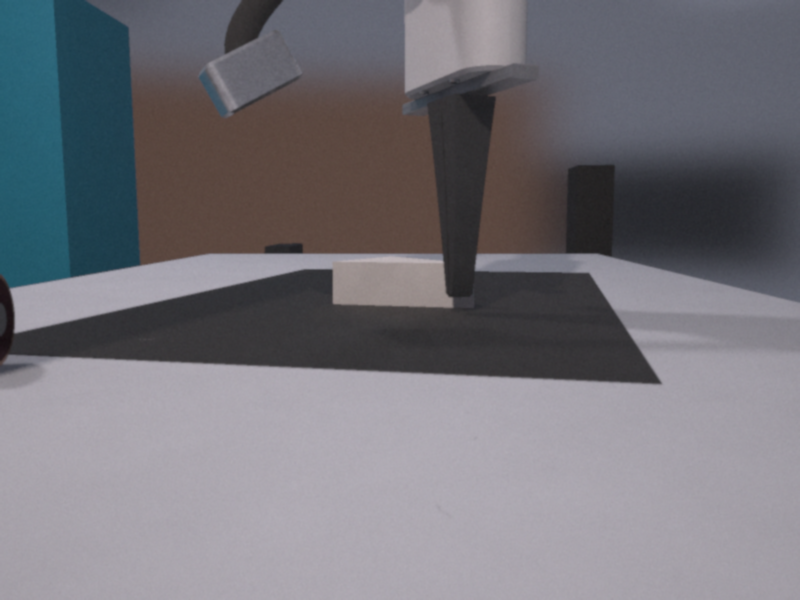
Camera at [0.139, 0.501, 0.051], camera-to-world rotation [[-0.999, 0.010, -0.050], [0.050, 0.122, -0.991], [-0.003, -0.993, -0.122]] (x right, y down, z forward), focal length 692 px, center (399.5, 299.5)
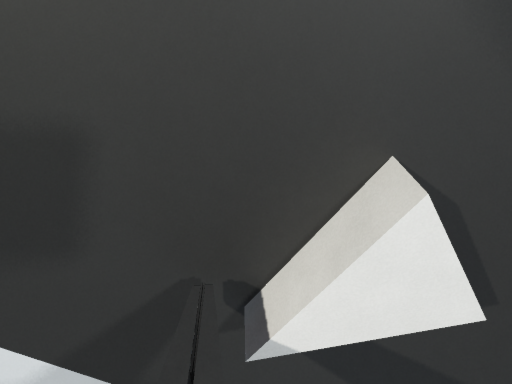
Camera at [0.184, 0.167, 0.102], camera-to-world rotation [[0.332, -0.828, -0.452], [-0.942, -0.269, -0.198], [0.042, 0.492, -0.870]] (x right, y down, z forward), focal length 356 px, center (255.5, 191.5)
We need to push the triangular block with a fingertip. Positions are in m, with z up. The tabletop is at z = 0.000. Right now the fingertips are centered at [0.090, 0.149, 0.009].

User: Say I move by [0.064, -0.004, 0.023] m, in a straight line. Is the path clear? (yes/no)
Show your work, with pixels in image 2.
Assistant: Path of the gripper's tip: [204, 294] to [291, 173]
Height above the table: 0.009 m to 0.032 m
Nothing is in the way.
Answer: yes
